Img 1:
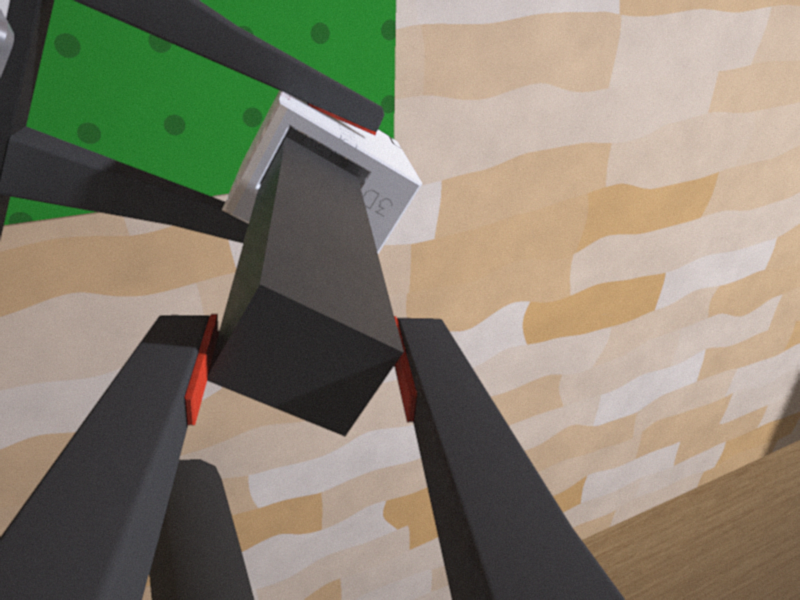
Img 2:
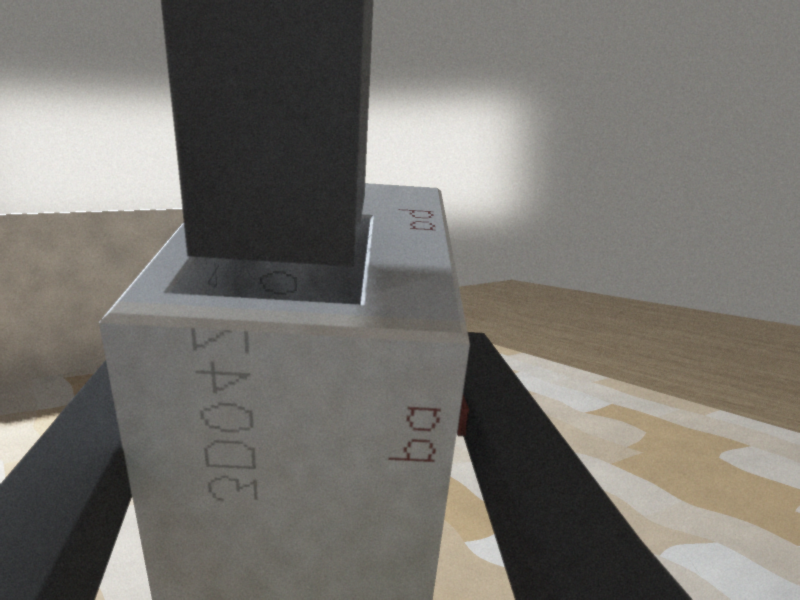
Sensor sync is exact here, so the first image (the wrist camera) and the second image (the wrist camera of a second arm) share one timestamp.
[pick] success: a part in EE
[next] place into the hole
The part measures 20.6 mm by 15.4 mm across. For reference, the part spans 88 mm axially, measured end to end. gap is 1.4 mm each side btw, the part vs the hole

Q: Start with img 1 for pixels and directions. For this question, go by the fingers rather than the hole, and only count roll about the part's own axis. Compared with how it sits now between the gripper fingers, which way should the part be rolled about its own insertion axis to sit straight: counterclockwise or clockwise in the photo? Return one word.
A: counterclockwise

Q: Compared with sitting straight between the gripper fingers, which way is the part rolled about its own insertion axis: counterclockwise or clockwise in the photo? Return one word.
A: clockwise

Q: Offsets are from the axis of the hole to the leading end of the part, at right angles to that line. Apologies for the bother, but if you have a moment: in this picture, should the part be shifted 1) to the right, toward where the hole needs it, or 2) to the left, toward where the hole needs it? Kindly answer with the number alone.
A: 1

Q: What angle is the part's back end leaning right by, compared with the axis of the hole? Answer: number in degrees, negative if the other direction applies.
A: 0

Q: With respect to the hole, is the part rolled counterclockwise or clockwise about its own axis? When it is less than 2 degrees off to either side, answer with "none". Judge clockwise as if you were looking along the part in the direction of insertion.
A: none
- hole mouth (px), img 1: (313, 180)
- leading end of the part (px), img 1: (308, 183)
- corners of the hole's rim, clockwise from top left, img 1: (289, 126), (369, 172), (335, 229), (256, 187)
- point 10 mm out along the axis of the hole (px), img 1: (313, 190)
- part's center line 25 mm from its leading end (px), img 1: (307, 214)
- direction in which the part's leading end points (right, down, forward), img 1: [-0.13, -0.44, 0.89]
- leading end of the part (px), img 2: (288, 221)
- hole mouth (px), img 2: (284, 247)
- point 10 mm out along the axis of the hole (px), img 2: (282, 159)
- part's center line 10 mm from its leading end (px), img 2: (286, 127)
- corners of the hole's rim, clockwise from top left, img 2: (228, 206), (370, 215), (360, 303), (167, 291)
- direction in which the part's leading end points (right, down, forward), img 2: [-0.07, 0.88, 0.47]
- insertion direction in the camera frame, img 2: [-0.07, 0.88, 0.48]
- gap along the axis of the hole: 3.6 mm
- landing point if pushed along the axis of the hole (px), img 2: (289, 252)
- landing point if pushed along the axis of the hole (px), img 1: (308, 180)
